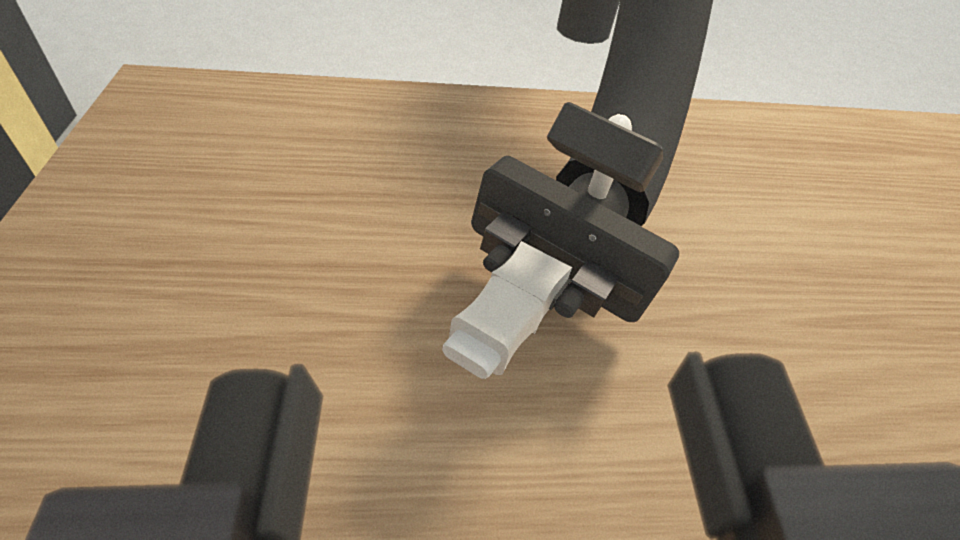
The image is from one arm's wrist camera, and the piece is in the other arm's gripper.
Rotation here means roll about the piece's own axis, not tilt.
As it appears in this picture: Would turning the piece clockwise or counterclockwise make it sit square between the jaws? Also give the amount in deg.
4° clockwise

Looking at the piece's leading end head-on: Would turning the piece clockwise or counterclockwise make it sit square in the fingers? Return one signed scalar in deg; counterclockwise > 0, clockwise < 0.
-4

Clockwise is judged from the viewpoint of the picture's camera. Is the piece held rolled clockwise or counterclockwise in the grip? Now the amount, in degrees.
4° counterclockwise
